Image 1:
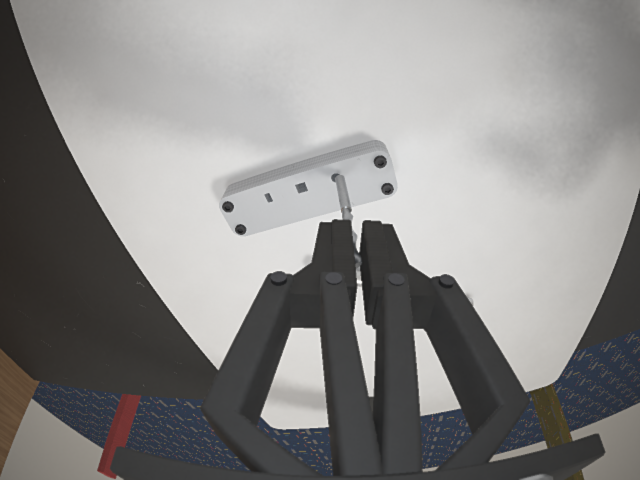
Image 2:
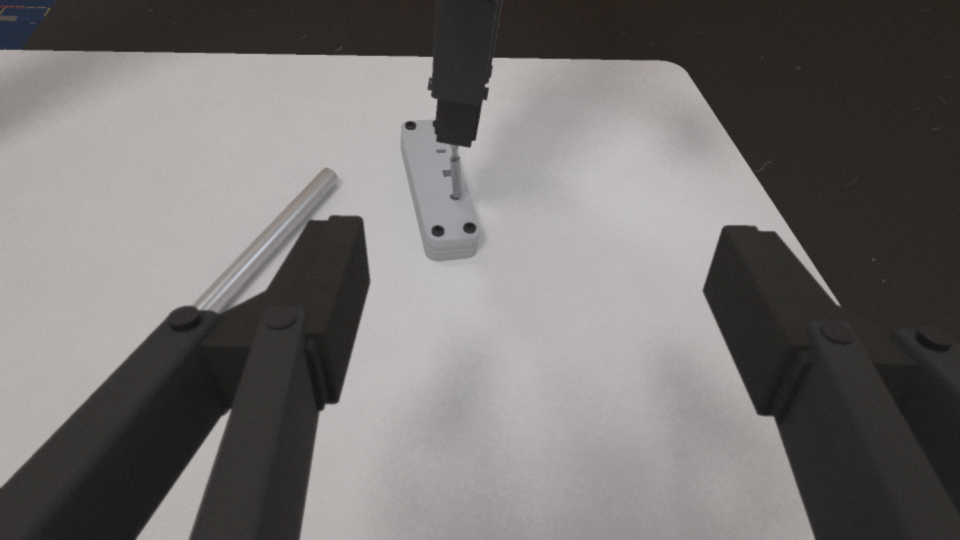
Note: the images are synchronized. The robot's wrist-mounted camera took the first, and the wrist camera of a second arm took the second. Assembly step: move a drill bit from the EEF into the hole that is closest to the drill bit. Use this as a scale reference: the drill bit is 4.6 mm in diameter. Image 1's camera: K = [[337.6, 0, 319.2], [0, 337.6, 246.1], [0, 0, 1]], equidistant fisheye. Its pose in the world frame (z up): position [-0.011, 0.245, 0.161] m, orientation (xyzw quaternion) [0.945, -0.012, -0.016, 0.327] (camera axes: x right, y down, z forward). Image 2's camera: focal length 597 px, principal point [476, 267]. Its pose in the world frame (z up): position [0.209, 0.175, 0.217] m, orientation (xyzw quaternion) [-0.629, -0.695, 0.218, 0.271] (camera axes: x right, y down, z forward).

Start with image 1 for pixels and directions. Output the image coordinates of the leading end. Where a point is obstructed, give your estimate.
[339, 178]
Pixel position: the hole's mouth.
[336, 177]
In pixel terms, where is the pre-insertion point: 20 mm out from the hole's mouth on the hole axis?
[337, 198]
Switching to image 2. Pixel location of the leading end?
[457, 194]
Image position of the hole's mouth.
[454, 196]
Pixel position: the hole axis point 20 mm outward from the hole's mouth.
[458, 165]
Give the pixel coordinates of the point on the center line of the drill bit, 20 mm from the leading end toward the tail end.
[455, 165]
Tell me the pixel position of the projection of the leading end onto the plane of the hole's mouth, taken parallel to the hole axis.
[457, 199]
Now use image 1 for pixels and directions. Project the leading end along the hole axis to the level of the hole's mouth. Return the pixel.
[339, 175]
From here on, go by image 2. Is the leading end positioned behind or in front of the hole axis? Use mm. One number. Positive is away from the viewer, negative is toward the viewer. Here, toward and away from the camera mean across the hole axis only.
-1.7
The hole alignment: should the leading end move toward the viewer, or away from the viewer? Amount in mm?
1.7 mm away
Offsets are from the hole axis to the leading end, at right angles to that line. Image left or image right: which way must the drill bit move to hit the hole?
Image left
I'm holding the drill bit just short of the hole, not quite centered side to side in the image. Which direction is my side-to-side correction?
Leftward.
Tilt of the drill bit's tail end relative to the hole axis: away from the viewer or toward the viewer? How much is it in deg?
4.8 degrees toward
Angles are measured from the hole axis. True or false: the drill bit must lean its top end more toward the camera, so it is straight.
False
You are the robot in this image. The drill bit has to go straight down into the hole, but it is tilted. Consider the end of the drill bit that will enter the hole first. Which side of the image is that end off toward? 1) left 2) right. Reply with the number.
2
